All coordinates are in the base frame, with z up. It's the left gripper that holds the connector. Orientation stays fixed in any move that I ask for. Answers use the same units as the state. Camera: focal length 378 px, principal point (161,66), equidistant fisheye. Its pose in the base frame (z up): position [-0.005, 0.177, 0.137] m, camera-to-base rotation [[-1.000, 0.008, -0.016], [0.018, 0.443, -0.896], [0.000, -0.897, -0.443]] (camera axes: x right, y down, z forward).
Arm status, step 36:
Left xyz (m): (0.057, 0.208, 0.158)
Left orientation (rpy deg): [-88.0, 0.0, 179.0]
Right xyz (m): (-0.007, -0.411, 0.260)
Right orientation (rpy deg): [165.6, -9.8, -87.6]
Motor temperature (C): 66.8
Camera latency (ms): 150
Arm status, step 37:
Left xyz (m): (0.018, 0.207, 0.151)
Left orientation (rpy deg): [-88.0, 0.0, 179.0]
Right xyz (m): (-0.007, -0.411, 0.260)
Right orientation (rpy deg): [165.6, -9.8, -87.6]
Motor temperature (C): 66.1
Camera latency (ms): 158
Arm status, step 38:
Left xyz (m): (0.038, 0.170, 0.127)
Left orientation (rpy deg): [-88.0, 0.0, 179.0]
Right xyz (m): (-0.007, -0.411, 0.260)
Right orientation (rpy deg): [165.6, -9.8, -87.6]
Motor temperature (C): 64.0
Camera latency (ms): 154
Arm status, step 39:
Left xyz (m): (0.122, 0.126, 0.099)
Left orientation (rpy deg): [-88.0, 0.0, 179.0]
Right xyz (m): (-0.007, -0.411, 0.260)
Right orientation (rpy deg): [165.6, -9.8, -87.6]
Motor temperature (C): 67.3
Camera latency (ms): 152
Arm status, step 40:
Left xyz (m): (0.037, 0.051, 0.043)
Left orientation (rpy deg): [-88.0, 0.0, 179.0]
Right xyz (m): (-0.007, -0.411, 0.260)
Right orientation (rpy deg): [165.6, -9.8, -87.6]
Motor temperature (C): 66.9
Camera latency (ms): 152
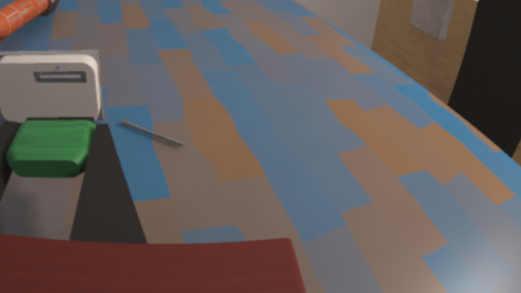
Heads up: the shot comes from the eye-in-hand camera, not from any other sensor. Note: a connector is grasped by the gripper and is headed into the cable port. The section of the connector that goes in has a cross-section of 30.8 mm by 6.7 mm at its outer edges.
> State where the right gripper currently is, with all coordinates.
(-0.007, -0.411, 0.260)
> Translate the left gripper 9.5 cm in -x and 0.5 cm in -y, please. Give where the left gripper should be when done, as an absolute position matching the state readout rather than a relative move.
(-0.058, 0.046, 0.043)
